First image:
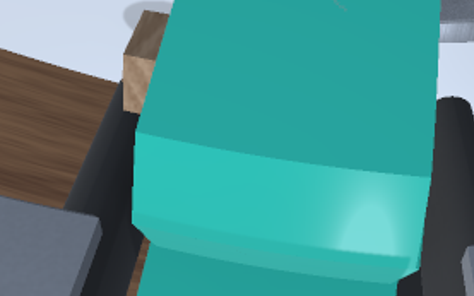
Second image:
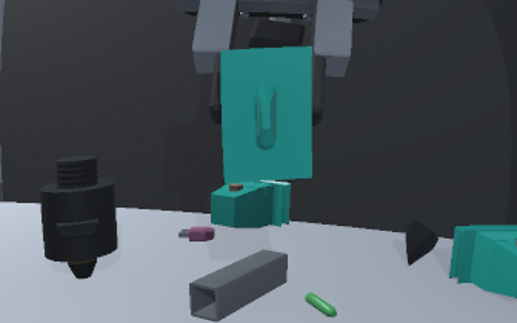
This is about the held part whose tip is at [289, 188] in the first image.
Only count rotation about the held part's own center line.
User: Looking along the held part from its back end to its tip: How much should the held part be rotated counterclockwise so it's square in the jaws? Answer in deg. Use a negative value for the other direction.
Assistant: 4.7

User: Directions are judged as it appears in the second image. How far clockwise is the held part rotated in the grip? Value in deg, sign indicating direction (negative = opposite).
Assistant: -4.7

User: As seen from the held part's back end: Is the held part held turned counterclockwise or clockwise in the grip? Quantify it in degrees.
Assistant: clockwise, 4.7°

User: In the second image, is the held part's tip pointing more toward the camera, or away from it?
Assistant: toward

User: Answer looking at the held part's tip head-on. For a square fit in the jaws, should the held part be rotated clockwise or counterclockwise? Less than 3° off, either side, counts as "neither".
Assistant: clockwise
